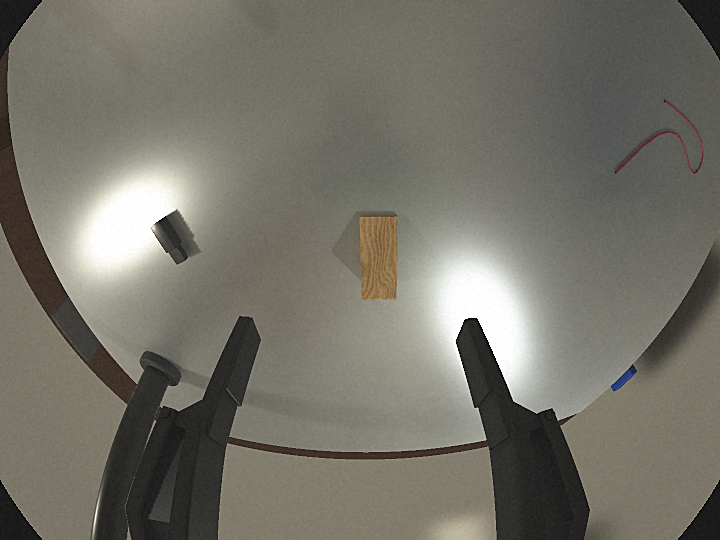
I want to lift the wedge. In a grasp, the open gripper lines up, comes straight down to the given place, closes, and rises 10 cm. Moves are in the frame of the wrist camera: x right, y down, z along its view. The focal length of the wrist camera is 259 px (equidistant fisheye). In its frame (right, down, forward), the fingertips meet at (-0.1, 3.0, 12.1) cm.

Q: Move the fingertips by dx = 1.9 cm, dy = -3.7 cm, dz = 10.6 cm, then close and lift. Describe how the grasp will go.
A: It's held firmly, and lifts cleanly.
